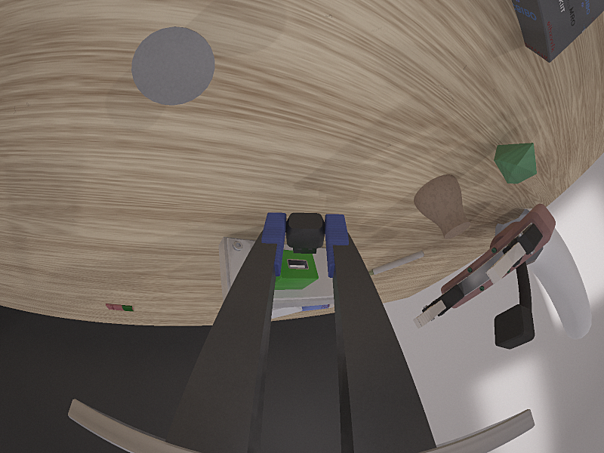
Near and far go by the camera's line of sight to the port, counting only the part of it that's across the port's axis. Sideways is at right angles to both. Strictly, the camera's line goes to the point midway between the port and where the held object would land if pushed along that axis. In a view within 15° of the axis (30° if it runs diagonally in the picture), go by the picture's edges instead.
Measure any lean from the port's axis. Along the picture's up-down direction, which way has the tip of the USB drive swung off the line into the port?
Downward
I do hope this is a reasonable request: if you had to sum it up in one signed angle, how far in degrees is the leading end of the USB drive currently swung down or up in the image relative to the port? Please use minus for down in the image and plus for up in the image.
-18°
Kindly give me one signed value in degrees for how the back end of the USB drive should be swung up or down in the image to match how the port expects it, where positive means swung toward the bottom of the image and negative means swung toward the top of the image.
+18°
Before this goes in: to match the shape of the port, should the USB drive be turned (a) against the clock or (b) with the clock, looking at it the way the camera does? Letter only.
a
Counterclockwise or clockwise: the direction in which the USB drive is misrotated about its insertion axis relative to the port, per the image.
clockwise
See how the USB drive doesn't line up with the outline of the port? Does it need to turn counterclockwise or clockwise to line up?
counterclockwise
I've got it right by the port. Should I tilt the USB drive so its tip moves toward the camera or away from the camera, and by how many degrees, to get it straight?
Tip toward the camera, 28°
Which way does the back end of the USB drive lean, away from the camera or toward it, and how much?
Toward the camera, 28 degrees.
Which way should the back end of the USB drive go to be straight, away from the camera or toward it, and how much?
Away from the camera, 28 degrees.
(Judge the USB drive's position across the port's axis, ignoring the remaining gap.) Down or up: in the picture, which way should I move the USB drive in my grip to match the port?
down
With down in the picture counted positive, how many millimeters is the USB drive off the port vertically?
-3.6 mm
